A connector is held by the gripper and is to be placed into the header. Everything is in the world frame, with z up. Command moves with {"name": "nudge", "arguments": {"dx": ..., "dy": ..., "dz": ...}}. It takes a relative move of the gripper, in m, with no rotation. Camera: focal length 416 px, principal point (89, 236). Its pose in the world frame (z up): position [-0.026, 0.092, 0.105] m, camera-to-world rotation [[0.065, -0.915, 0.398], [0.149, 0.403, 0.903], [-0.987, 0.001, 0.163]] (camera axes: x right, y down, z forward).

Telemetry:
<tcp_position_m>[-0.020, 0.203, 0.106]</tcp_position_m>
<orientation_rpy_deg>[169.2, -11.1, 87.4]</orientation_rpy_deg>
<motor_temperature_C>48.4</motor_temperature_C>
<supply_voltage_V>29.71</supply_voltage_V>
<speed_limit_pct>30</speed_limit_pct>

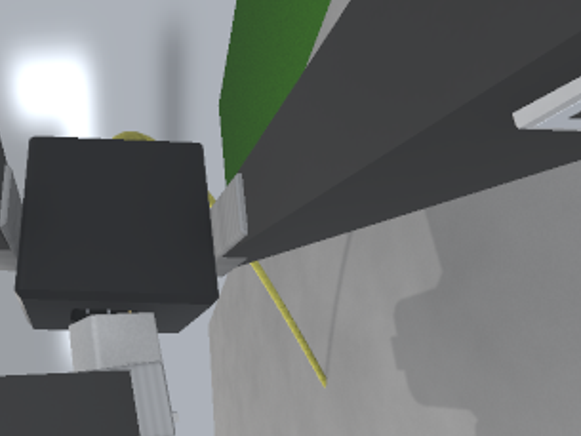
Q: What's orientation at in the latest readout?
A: [169.2, -11.1, 87.4]
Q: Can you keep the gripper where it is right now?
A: {"name": "nudge", "arguments": {"dx": 0.000, "dy": 0.000, "dz": 0.000}}
